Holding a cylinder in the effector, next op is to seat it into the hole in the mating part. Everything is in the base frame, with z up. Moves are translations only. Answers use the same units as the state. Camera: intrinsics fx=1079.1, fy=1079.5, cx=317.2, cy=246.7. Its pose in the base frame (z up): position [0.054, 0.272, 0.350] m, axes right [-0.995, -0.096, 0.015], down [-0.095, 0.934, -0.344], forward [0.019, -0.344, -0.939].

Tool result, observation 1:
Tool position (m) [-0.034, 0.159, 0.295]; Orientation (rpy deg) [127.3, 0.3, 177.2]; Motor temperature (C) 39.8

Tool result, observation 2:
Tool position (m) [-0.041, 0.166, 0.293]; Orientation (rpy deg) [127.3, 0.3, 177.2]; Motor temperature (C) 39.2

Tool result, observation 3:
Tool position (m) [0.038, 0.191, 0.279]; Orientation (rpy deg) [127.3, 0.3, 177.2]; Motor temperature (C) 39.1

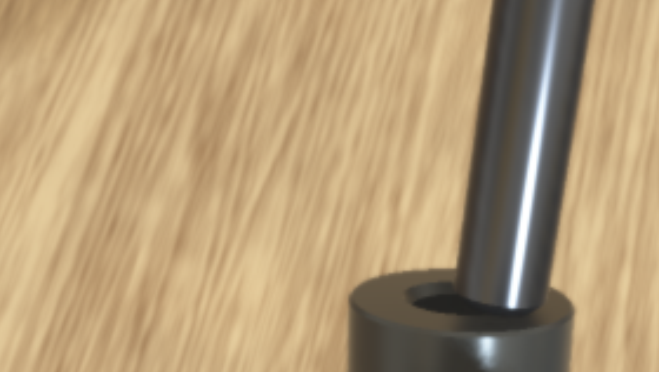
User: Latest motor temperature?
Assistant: 39.1 C
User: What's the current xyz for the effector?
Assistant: [0.038, 0.191, 0.279]
